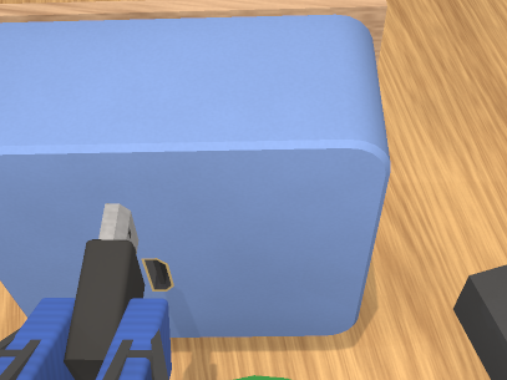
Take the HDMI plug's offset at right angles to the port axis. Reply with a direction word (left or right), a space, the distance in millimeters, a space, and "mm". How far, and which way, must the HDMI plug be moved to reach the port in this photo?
right 9.0 mm
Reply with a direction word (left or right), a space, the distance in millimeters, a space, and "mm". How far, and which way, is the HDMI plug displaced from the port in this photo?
left 9.0 mm
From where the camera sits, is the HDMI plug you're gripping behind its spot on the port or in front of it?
In front
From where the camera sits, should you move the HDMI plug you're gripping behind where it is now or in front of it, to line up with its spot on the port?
Behind
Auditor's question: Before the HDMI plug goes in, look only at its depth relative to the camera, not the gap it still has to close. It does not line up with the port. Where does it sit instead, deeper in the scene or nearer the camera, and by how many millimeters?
Nearer the camera, 31.4 mm
